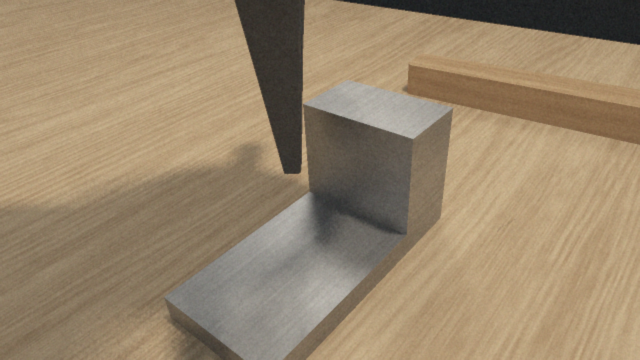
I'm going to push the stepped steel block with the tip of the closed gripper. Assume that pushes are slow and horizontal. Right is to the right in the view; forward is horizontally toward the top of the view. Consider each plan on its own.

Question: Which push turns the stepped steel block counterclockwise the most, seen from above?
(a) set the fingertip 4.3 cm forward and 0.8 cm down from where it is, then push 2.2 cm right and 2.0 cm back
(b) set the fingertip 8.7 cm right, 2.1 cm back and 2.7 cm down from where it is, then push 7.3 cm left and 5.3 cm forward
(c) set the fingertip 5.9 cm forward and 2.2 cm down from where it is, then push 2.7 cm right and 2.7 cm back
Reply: (b)

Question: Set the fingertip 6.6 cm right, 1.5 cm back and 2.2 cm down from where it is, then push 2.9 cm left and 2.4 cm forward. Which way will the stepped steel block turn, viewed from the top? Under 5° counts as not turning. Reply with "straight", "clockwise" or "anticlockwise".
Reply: anticlockwise

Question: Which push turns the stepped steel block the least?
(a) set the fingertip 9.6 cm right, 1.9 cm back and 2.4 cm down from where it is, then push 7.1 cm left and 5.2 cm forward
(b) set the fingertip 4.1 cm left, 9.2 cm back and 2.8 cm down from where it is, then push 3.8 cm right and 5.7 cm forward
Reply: (b)

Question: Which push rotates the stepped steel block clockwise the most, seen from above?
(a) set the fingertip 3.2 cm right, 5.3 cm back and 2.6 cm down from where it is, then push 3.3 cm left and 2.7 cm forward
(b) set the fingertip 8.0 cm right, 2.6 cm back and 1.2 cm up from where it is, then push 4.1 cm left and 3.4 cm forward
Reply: (a)
